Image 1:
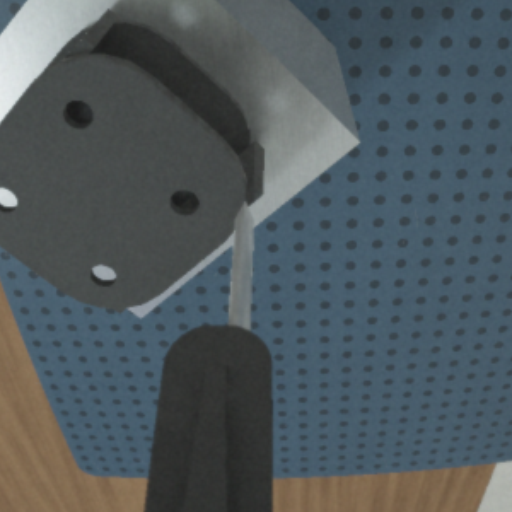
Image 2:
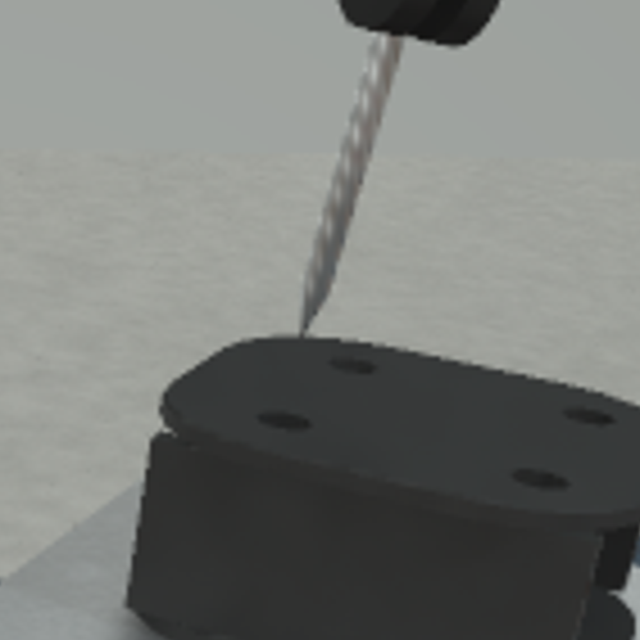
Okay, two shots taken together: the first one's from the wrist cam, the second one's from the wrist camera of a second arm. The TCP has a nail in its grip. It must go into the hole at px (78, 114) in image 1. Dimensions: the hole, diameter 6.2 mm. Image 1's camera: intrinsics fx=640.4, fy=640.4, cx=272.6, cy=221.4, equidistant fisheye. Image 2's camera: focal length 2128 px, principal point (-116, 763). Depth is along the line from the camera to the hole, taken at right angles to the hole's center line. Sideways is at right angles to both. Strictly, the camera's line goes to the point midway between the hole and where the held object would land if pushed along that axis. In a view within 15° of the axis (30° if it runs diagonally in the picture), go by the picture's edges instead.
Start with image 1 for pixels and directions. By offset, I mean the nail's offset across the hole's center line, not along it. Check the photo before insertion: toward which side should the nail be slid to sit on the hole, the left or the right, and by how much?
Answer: The left, 37.1 mm

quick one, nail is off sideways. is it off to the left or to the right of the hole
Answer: to the right

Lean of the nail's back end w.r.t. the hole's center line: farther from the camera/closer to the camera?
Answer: farther

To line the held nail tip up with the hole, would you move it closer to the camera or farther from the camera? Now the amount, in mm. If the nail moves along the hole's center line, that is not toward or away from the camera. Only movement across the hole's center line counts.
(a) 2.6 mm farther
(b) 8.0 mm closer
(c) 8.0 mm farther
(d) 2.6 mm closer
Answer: b
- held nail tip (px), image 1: (245, 202)
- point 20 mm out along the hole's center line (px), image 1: (47, 165)
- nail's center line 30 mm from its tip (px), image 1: (239, 315)
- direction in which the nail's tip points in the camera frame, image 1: [0.00, -0.66, 0.75]
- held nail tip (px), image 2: (301, 334)
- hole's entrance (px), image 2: (284, 421)
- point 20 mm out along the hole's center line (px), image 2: (318, 241)
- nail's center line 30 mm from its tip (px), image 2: (372, 94)
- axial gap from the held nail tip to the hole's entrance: 0.2 mm
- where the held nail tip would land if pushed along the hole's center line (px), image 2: (301, 335)
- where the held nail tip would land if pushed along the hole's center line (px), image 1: (245, 202)
